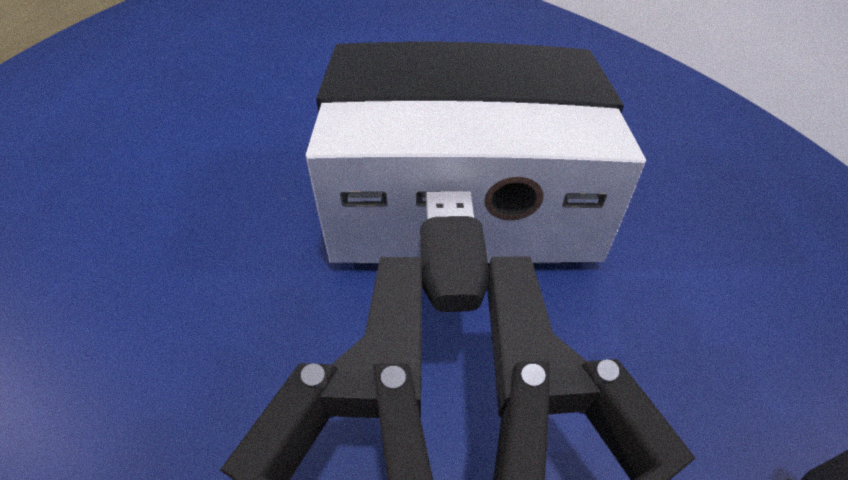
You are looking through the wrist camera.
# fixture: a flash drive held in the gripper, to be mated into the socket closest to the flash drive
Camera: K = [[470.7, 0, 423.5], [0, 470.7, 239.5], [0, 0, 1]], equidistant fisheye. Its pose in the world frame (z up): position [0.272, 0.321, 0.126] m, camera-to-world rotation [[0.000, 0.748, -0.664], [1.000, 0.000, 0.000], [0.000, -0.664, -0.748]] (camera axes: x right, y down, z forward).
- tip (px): (448, 197)
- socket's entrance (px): (439, 198)
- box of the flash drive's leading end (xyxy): [426, 190, 470, 203]
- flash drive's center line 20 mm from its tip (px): (453, 252)
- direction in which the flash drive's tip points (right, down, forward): [-0.02, -0.74, 0.67]
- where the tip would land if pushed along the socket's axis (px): (447, 188)

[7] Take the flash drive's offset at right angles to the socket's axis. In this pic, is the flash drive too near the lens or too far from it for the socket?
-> Too near

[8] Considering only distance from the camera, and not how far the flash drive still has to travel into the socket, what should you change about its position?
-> Move it farther from the camera

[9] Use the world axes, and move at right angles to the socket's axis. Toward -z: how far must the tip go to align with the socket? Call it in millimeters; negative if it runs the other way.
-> 4.0

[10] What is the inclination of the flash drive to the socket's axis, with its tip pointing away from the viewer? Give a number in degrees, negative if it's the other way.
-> 0.4

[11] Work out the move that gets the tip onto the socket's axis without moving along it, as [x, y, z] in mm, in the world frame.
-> [0.0, -2.3, -4.0]

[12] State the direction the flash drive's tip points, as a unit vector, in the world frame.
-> [-1.00, -0.02, -0.01]

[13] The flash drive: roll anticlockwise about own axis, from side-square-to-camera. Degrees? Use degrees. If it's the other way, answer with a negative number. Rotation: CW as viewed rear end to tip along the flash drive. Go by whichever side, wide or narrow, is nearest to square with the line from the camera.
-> -5.9

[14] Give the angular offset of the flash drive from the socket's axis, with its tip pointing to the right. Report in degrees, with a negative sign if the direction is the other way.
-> -1.4

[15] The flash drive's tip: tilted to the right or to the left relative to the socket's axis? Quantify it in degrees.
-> 1.4° left

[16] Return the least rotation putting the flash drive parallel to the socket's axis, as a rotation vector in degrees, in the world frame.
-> [0, 0, -1]
